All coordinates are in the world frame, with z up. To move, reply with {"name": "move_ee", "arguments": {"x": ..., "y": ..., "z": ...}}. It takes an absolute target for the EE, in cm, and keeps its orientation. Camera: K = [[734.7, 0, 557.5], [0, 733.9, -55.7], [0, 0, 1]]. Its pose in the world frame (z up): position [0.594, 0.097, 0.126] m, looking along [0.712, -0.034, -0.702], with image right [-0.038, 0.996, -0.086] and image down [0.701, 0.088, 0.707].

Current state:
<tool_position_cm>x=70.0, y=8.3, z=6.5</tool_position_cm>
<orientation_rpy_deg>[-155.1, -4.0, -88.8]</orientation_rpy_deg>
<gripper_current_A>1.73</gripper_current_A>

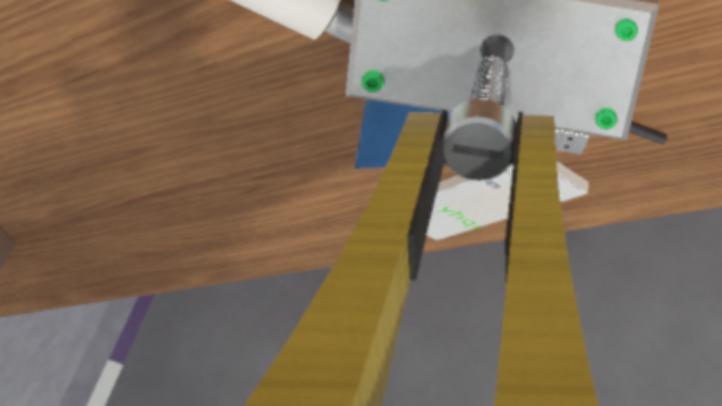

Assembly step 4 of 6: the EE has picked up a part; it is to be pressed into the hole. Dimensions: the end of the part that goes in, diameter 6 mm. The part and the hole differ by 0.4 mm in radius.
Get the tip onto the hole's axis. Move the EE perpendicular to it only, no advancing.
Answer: {"name": "move_ee", "arguments": {"x": 70.0, "y": 8.3, "z": 6.5}}
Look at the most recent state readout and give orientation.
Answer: [-155.1, -4.0, -88.8]
